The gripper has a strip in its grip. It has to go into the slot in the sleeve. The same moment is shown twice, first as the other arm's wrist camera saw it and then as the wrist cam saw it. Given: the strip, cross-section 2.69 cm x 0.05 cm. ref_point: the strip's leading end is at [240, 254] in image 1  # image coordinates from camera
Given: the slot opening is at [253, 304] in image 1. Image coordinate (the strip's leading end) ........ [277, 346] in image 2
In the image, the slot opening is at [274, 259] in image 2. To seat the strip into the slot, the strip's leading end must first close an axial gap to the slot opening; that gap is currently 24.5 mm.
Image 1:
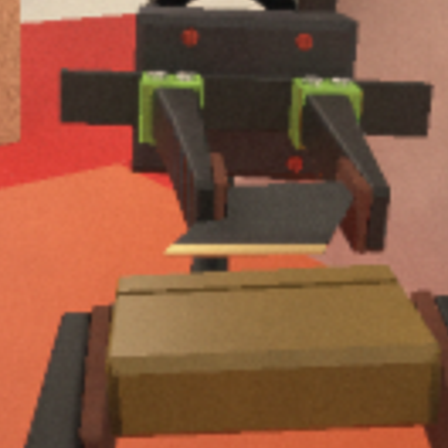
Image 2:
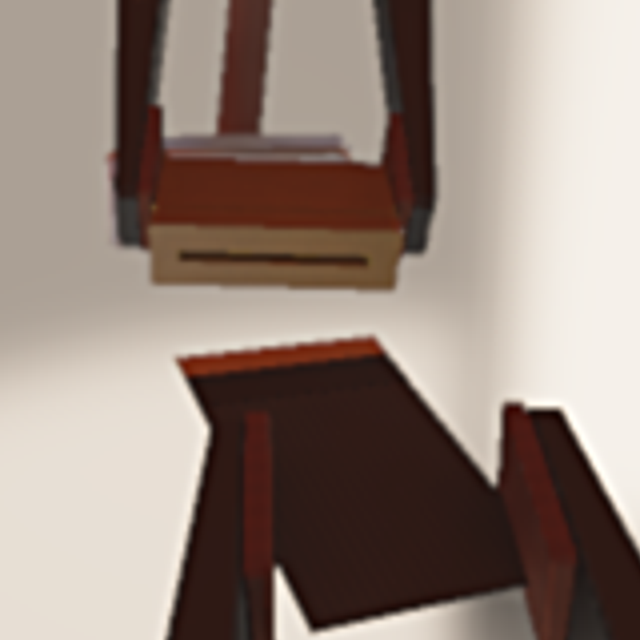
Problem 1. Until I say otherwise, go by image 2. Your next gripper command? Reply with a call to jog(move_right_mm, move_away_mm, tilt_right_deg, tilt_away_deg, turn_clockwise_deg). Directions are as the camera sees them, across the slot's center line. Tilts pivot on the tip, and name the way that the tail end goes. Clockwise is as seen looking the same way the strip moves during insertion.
jog(-0.1, 2.3, -20, 0, -5)

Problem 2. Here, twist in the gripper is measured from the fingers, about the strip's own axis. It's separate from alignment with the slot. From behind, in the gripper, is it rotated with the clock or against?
with

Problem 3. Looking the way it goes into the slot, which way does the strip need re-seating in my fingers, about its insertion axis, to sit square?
Counterclockwise
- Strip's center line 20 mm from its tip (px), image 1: [270, 216]
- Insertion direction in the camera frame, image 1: [-0.02, 0.26, -0.97]
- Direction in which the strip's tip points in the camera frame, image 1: [-0.37, 0.24, -0.90]
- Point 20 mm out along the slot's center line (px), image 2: [276, 340]
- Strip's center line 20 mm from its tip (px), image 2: [344, 449]
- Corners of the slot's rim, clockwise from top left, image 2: [179, 252], [369, 257], [369, 265], [179, 260]
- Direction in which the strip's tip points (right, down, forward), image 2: [-0.34, -0.45, 0.83]
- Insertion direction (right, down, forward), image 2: [0.01, -0.48, 0.88]
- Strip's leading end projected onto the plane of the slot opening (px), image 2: [274, 245]
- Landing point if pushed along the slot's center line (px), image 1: [254, 320]
